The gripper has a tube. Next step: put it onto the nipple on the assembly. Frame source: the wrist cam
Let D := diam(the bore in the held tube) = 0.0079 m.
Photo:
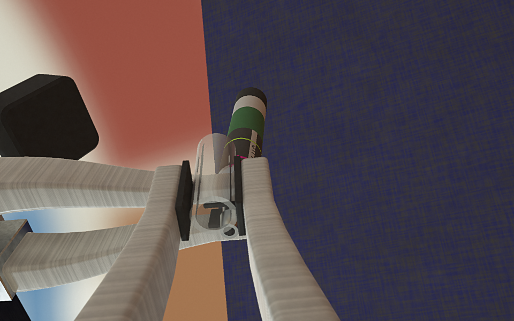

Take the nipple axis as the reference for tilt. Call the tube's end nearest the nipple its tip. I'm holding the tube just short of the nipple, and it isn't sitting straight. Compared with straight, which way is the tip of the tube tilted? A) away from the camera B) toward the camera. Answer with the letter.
A

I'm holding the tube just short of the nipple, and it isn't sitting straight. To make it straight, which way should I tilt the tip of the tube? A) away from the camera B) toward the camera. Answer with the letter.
B

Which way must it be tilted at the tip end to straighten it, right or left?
right

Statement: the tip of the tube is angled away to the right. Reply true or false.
false

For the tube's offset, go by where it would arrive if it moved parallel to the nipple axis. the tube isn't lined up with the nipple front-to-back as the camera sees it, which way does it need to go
back, away from the camera

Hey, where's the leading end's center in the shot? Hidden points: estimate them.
(216, 149)

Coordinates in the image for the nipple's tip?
(229, 231)

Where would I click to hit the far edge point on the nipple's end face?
(227, 238)

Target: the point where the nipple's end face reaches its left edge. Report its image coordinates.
(220, 229)

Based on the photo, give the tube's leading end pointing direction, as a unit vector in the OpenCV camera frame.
[-0.06, -0.50, 0.86]

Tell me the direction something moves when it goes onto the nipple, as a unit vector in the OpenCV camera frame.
[0.06, -0.51, 0.86]

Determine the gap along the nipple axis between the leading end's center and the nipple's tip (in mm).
2.4

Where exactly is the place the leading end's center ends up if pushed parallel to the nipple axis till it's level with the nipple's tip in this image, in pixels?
(217, 145)

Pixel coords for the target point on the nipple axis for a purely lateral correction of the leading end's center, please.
(228, 236)

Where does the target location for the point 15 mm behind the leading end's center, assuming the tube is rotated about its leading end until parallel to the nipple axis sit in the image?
(208, 179)

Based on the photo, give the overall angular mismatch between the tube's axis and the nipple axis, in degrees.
7
